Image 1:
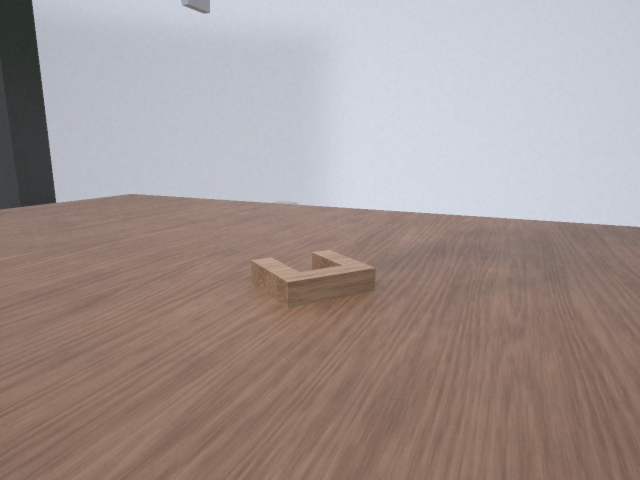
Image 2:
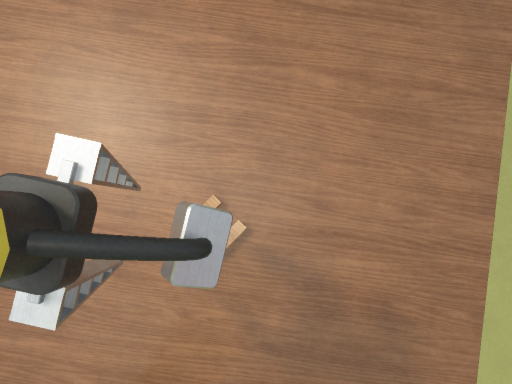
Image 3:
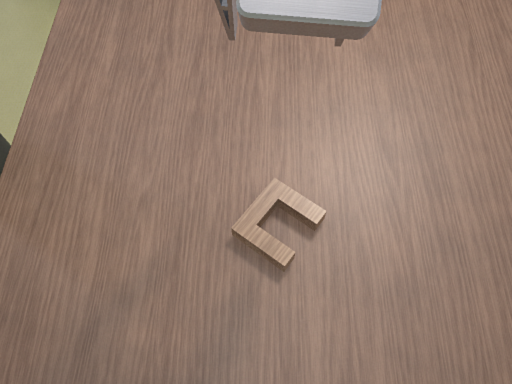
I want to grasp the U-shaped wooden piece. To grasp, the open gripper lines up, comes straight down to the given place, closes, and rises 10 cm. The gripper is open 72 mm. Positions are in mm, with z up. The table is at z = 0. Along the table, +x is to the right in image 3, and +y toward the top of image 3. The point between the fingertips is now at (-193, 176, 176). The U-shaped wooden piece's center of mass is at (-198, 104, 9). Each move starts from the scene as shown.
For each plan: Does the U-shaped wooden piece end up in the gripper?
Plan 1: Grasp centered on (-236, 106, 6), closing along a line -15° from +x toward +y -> Yes.
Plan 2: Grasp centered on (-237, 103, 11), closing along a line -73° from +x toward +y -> No.
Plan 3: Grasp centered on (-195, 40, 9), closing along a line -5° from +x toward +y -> No.
